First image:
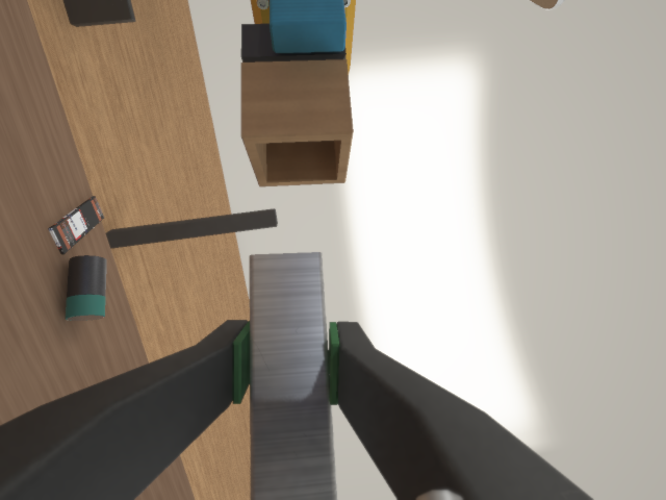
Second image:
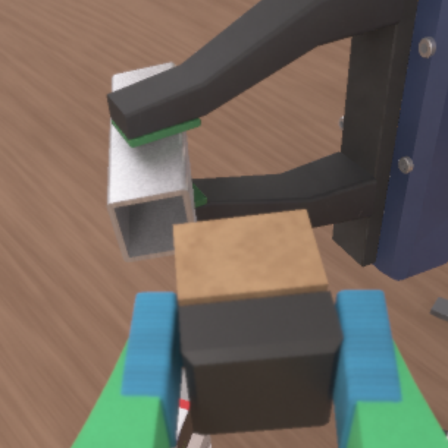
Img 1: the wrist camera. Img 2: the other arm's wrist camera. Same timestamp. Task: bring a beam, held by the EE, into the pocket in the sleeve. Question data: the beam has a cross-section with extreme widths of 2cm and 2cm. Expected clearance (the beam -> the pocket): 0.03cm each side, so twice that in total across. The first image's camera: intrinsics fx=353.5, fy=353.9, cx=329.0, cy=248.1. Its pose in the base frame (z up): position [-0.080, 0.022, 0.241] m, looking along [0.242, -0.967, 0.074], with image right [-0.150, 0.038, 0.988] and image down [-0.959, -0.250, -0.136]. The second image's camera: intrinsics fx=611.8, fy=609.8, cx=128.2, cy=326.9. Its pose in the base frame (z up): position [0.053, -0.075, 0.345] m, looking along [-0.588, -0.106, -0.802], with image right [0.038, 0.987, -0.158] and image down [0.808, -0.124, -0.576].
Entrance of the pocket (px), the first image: (300, 163)
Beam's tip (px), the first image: (286, 262)
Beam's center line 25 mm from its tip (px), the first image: (289, 348)
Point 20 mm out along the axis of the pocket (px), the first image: (303, 234)
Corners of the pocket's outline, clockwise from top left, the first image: (254, 143), (341, 140), (337, 179), (266, 183)
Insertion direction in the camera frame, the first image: [-0.06, -0.96, 0.27]
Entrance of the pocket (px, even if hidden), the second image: (239, 263)
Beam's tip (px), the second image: (154, 228)
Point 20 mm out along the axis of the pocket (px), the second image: (229, 205)
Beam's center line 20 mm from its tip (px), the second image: (152, 179)
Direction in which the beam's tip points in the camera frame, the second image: [0.00, 0.76, -0.65]
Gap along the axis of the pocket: 2.2 cm
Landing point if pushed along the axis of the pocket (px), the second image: (156, 291)
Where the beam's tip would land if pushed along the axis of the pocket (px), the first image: (284, 194)
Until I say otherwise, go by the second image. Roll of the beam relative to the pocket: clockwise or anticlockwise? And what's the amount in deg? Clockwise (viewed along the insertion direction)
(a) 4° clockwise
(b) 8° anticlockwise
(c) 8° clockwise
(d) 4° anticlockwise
a
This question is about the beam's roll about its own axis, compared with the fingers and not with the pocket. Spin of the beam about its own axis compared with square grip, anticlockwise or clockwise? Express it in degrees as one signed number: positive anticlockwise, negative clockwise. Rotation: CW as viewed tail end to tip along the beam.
-4
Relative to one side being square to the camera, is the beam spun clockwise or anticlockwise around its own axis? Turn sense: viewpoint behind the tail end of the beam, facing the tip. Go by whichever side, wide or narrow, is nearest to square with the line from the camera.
Clockwise
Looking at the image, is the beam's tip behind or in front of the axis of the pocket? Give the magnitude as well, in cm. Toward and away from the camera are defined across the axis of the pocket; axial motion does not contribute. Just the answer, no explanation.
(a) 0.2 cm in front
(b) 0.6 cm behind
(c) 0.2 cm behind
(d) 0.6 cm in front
b
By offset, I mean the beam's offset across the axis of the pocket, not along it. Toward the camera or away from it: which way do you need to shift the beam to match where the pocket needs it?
Toward
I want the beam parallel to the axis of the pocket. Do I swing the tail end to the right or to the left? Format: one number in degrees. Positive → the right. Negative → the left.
0
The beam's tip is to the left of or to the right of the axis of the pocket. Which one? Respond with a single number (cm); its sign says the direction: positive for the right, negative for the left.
-1.9
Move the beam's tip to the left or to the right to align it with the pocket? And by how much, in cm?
1.9 cm right
